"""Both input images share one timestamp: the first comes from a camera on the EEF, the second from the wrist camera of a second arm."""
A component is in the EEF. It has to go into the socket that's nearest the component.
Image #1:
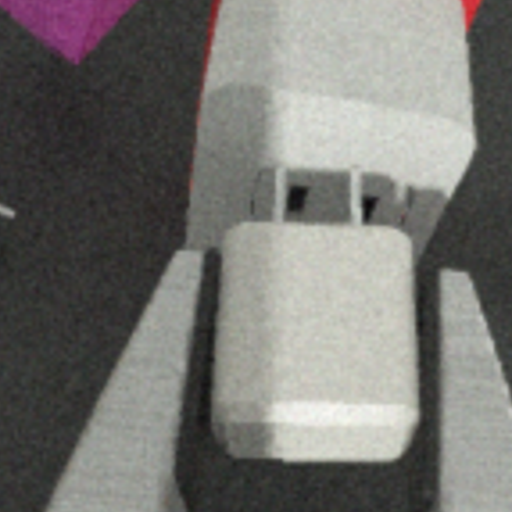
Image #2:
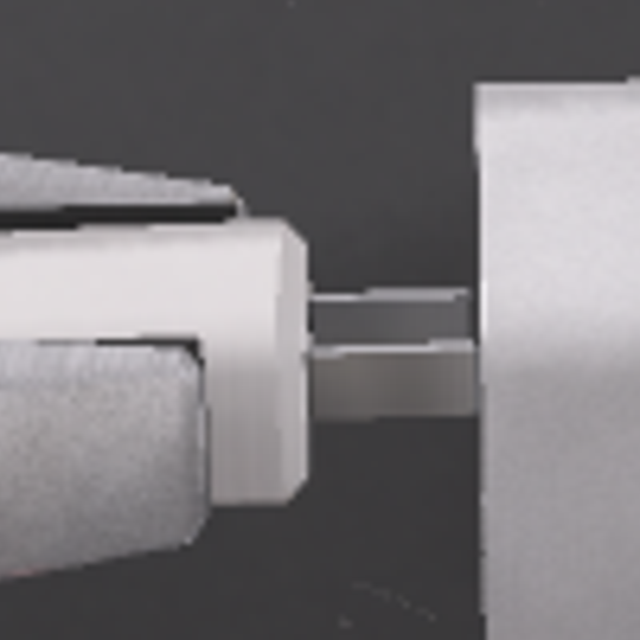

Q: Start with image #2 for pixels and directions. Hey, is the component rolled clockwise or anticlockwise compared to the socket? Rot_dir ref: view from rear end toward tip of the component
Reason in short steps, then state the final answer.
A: Across its tip, its midline runs from (473, 318) to (475, 381)
Matched to the socket, that would run from (474, 320) to (474, 379)
So it's rolled about 8° anticlockwise
Answer: anticlockwise
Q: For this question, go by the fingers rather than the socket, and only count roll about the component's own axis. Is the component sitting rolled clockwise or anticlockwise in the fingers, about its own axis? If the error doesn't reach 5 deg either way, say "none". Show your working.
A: Across its tip, its midline runs from (473, 318) to (475, 381)
Square in the fingers, that would run from (473, 318) to (475, 381)
So it's rolled about 0°
Answer: none
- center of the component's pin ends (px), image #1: (317, 177)
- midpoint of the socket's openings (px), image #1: (330, 204)
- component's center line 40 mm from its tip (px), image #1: (315, 385)
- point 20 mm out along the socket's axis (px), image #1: (325, 297)
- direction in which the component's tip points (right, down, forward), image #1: [-0.01, -0.88, 0.47]
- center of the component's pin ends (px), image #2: (474, 350)
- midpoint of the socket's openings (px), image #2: (483, 446)
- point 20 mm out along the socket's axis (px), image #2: (265, 450)
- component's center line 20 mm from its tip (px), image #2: (254, 357)
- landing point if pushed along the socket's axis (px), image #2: (481, 350)
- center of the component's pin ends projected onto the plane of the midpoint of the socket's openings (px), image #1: (317, 174)
